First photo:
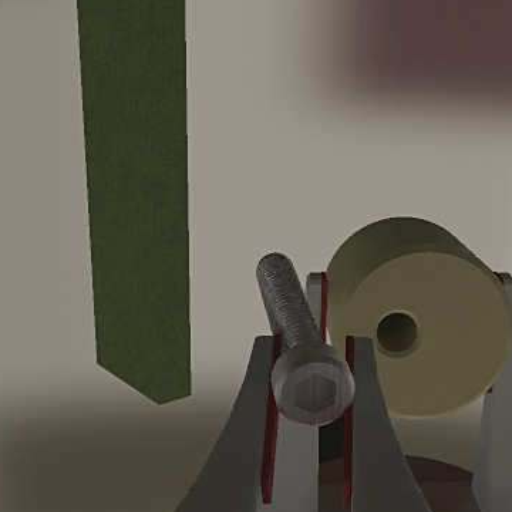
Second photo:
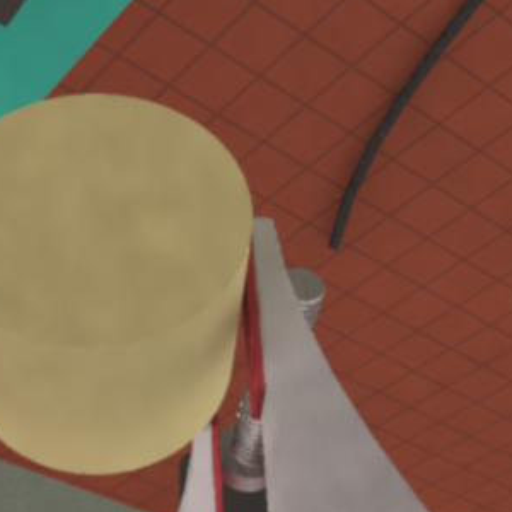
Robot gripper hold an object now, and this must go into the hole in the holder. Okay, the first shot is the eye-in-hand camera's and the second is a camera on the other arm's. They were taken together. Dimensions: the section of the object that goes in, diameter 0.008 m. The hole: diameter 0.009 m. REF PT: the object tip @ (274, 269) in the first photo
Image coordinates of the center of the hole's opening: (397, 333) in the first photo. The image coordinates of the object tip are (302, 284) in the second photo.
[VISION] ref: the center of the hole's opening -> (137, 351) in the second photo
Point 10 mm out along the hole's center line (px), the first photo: (404, 348)
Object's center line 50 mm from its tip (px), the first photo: (312, 383)
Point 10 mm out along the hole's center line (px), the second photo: (137, 383)
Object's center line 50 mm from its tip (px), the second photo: (246, 456)
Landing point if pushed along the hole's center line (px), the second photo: (304, 271)
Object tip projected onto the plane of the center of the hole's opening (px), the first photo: (274, 266)

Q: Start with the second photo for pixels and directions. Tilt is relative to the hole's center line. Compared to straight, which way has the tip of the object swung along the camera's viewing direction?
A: Away from the camera

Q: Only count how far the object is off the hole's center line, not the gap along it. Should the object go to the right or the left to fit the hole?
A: It should go to the left.

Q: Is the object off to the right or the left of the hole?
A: It's off to the right.

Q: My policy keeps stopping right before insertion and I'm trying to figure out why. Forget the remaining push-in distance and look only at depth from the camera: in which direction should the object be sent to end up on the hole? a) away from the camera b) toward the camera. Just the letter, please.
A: b

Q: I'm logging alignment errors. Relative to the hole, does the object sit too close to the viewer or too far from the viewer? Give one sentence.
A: It sits too far from the viewer.

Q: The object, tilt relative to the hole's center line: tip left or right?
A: Right

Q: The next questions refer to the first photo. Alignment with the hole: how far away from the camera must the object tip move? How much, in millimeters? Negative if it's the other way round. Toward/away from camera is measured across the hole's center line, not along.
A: +22

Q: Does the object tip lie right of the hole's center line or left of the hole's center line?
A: Left

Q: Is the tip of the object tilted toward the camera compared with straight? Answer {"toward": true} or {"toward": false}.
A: {"toward": true}

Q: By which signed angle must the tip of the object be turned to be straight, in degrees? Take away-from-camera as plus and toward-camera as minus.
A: +9°

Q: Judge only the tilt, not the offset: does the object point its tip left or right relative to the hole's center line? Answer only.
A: Left

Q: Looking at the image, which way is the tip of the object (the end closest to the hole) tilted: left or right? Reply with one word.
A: left
